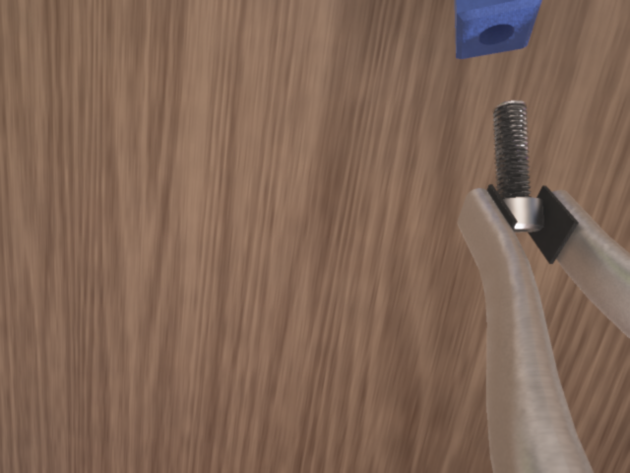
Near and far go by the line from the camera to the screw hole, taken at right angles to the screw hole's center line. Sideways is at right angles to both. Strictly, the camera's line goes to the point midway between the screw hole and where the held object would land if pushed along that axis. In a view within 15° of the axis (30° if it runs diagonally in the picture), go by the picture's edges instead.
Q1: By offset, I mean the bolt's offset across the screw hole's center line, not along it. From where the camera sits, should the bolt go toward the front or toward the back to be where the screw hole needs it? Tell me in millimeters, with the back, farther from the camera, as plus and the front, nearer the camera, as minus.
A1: +2.0 mm

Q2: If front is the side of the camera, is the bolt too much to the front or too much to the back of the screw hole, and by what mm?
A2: Too much to the front, 2.0 mm.

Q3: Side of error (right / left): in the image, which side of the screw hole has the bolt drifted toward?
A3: Right

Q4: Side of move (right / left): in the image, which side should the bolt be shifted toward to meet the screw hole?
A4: Left
